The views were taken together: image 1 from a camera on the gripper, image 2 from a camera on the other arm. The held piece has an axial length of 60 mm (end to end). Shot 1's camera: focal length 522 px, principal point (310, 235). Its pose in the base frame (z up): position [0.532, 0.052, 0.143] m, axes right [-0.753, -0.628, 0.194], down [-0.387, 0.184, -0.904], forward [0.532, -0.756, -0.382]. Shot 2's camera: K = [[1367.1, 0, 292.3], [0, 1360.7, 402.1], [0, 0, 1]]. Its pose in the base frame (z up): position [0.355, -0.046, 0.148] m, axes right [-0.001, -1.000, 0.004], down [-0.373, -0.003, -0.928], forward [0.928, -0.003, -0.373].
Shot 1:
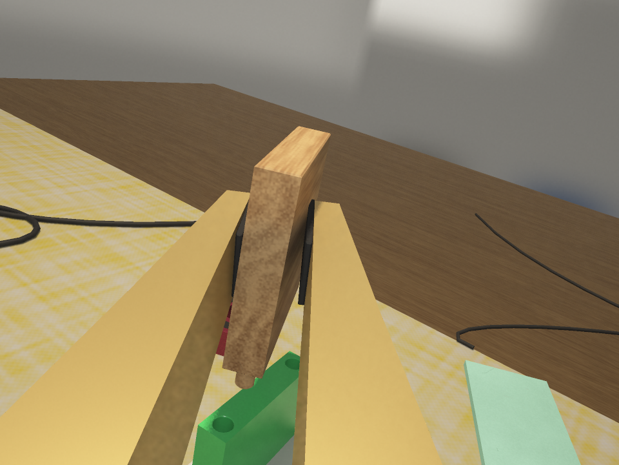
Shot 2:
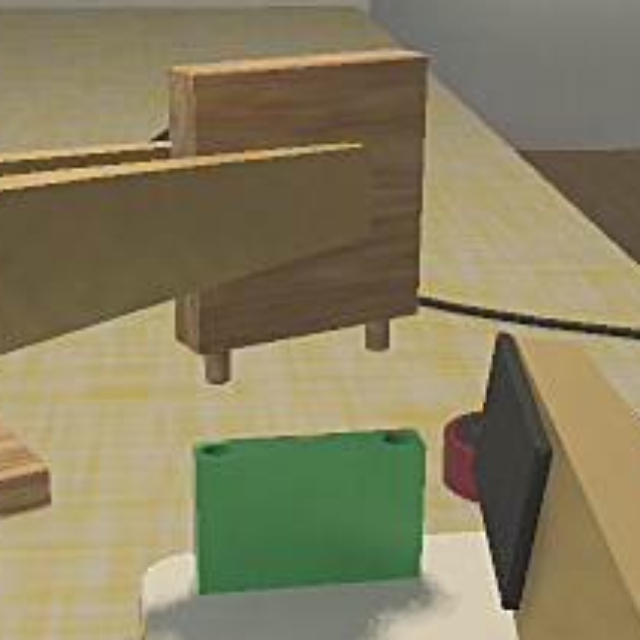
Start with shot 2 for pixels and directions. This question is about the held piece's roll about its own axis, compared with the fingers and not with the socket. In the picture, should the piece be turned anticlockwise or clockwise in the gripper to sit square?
anticlockwise

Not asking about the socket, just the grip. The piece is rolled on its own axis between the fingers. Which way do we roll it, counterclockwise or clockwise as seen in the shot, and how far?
Counterclockwise, 8°

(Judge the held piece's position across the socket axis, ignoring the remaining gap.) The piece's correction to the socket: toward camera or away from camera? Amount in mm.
Toward camera, 2.1 mm.

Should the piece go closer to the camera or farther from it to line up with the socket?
Closer

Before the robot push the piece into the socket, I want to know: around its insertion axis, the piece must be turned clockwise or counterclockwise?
Clockwise

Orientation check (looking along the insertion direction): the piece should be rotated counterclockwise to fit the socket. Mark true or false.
False

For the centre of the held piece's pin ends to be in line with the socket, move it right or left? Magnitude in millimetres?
right, 1.8 mm

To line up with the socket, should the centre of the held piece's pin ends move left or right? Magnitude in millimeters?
right, 1.8 mm

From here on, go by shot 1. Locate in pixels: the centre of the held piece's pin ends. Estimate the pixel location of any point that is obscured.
(261, 344)

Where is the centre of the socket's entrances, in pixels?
(262, 390)

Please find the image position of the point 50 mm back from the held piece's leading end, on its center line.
(292, 183)

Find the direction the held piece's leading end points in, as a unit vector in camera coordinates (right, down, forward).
[-0.19, 0.90, 0.38]

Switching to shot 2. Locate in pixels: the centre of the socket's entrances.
(308, 444)

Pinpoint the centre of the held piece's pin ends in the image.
(299, 364)

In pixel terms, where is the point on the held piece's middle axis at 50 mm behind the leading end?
(301, 114)

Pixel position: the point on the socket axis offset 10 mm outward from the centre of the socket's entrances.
(308, 398)

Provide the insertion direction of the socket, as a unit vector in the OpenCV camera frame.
[0.00, 0.93, 0.37]

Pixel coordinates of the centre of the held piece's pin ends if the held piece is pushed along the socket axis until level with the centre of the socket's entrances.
(299, 439)

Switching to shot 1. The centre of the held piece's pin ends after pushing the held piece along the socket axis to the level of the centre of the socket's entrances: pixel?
(253, 389)

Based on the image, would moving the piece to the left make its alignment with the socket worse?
Yes

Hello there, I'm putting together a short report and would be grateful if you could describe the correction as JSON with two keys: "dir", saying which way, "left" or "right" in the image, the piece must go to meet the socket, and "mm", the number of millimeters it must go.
{"dir": "right", "mm": 2.8}
